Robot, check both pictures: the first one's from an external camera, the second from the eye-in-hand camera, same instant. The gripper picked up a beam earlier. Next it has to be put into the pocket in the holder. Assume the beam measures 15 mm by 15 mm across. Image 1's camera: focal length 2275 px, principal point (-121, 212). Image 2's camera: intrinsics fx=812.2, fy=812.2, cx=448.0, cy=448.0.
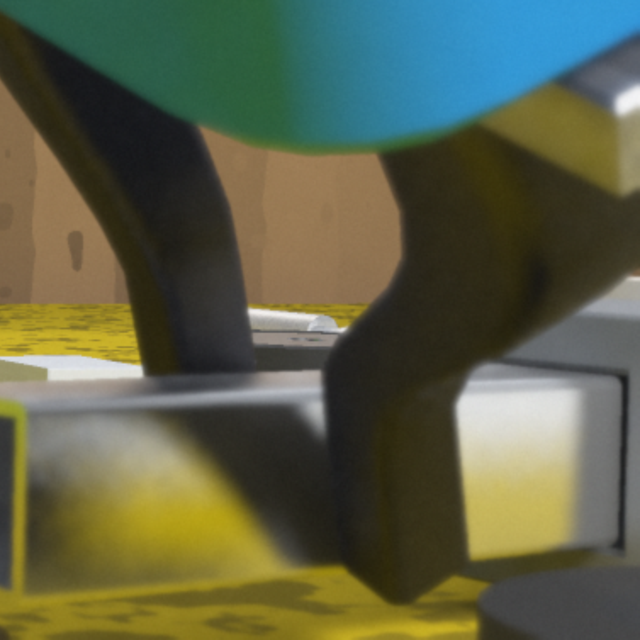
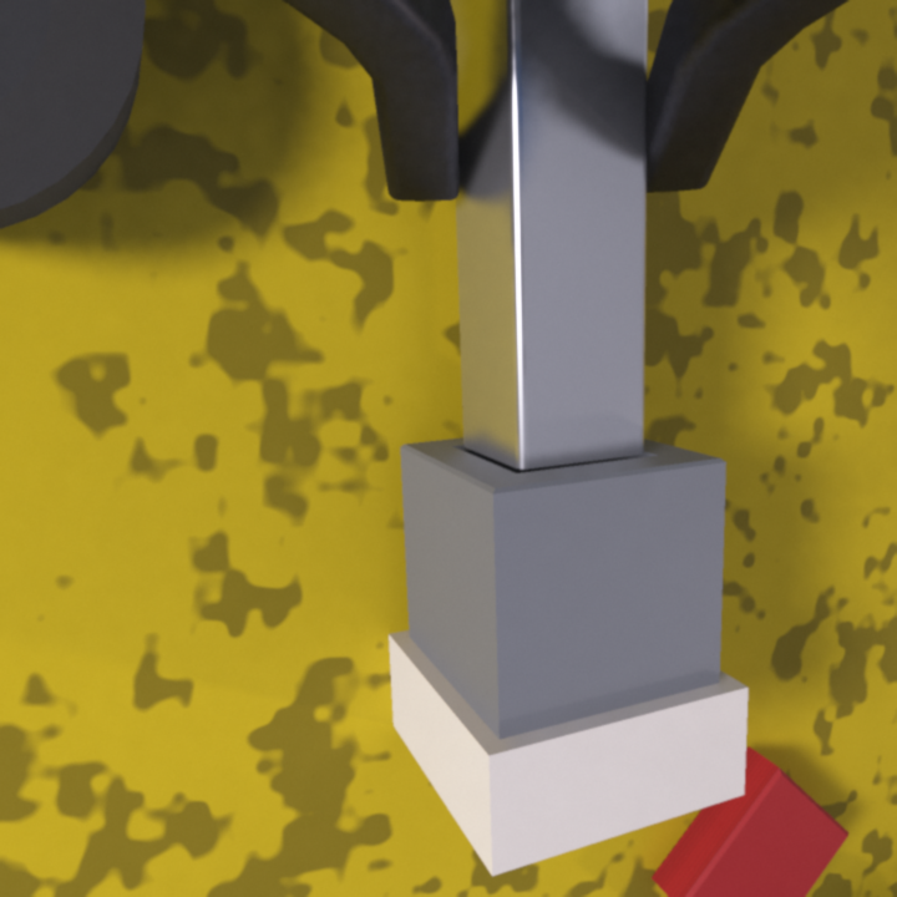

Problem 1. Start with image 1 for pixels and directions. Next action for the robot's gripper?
It's lined up and straight, so push it straight in.
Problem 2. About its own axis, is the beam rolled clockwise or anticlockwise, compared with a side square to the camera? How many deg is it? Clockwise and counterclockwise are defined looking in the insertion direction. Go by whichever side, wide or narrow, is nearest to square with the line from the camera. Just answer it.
10° clockwise
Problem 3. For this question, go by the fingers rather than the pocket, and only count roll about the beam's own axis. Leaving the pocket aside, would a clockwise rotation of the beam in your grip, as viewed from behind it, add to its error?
No
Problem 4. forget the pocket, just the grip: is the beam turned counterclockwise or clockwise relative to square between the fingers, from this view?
counterclockwise
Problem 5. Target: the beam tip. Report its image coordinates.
(551, 452)
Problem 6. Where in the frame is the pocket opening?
(552, 453)
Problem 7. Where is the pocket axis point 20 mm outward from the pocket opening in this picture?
(394, 464)
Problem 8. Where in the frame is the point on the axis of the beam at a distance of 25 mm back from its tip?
(351, 466)
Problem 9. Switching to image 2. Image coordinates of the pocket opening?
(550, 450)
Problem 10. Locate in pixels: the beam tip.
(550, 449)
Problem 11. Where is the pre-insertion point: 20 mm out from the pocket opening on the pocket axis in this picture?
(547, 264)
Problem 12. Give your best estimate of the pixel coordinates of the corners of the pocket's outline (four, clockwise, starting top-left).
(458, 446), (574, 433), (650, 455), (519, 471)
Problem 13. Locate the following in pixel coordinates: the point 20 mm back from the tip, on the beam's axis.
(547, 262)
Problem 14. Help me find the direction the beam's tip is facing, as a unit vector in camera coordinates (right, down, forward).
[0.04, 0.98, 0.19]
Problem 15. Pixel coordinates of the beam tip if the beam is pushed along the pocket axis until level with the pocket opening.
(550, 450)
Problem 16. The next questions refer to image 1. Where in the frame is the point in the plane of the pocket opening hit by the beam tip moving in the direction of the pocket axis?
(552, 452)
